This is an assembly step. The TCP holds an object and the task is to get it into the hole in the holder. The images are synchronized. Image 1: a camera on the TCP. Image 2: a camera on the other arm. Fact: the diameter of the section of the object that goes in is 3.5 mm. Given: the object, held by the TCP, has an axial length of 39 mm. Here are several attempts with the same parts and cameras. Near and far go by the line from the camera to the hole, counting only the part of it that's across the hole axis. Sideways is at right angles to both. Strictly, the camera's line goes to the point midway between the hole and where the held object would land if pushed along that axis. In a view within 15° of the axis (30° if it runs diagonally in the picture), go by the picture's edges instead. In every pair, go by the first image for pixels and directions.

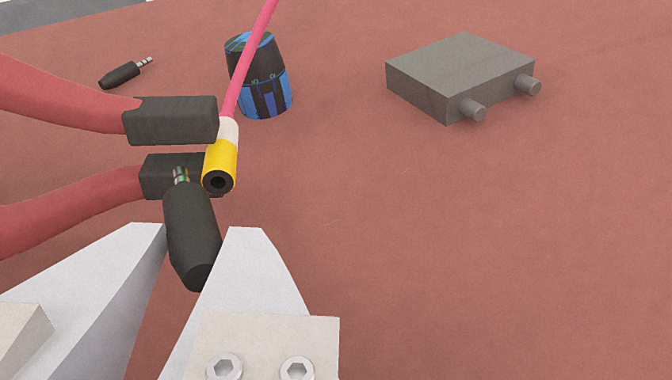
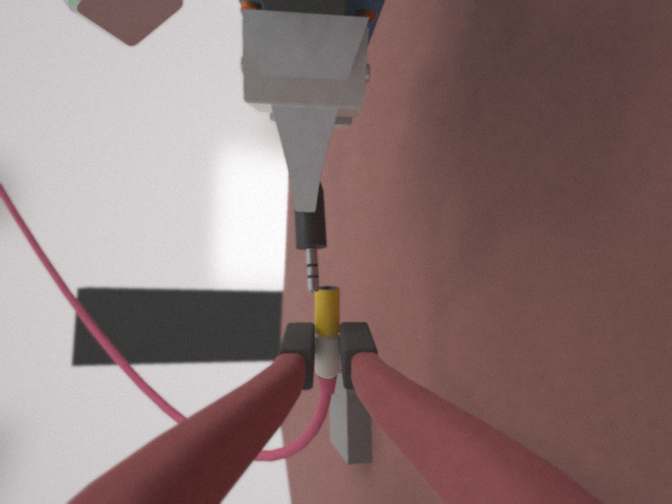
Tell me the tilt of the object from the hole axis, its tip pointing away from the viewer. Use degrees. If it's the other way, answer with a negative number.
+7
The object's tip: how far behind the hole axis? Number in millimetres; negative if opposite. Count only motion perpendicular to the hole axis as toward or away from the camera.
-1.6
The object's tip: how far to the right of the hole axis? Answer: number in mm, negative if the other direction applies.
-9.3
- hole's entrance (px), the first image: (218, 182)
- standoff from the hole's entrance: 0.4 mm

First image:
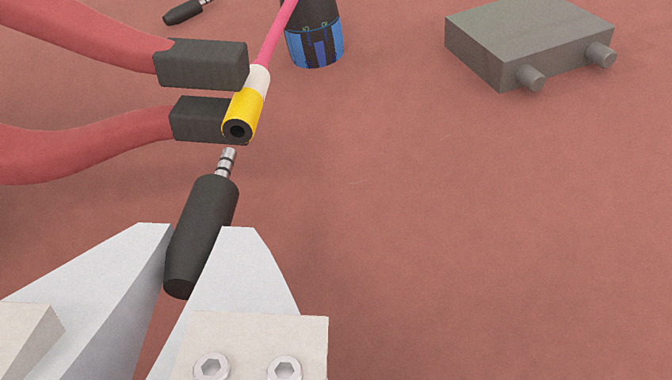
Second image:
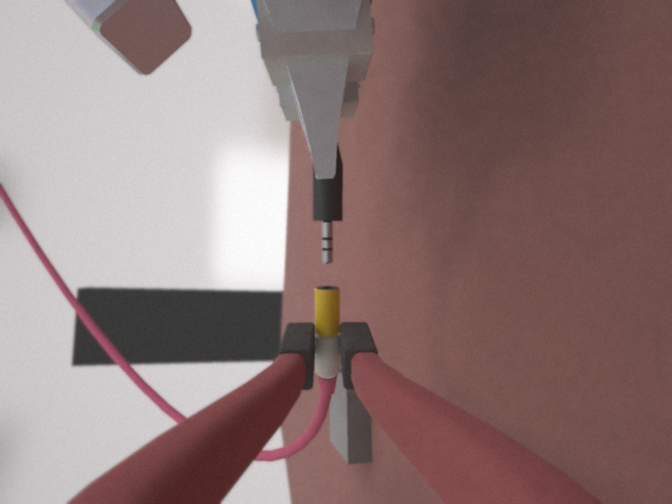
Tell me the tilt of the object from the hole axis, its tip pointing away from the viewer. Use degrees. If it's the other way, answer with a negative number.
0
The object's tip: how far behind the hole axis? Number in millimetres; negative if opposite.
+0.1
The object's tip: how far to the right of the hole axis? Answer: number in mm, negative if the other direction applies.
0.0
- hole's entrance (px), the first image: (237, 131)
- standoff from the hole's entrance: 8.4 mm

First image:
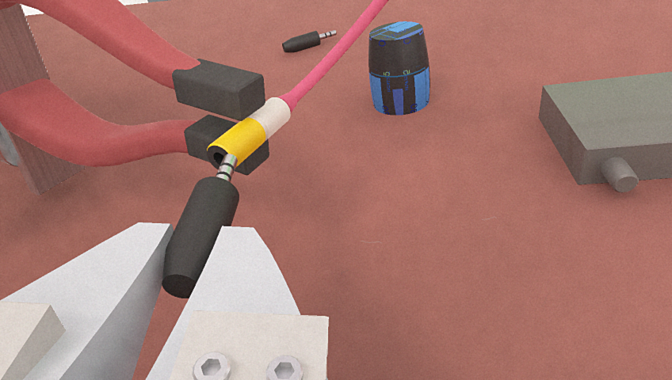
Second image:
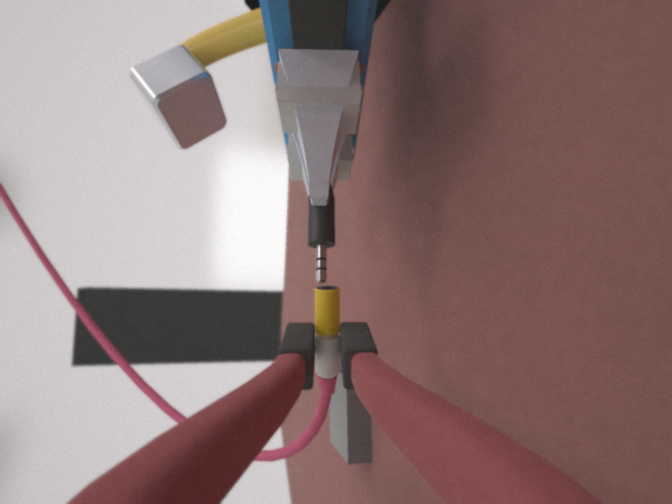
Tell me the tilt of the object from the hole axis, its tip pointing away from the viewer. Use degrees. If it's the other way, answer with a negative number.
+16
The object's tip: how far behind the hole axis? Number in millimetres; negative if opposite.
-4.4
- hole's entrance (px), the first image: (219, 158)
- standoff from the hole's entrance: 1.1 mm

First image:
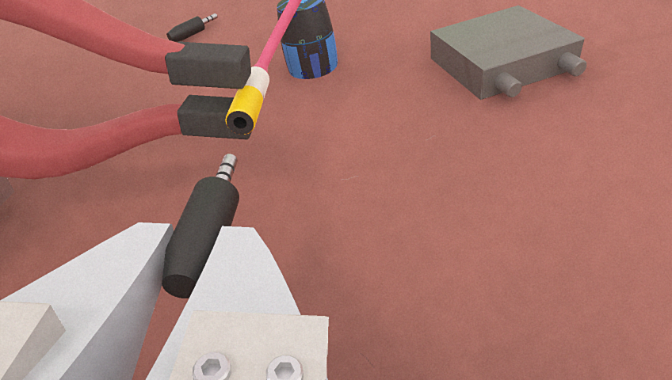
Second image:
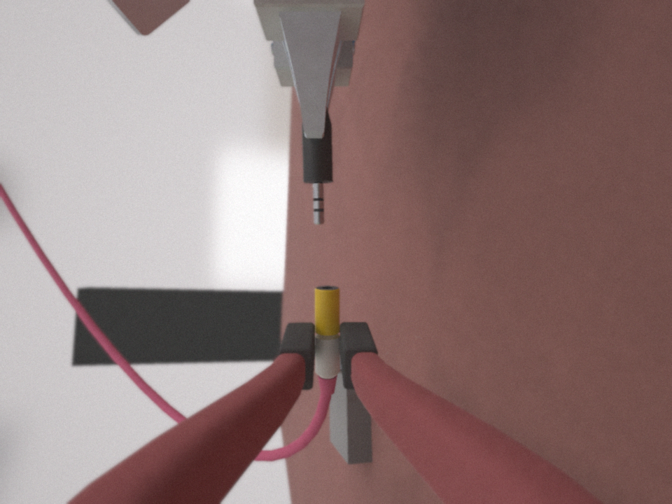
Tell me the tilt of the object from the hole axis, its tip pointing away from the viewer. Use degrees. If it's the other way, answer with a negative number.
+1
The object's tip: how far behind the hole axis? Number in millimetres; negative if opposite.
-3.3
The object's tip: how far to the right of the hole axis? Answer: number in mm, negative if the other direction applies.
+1.0
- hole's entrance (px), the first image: (240, 122)
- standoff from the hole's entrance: 21.3 mm
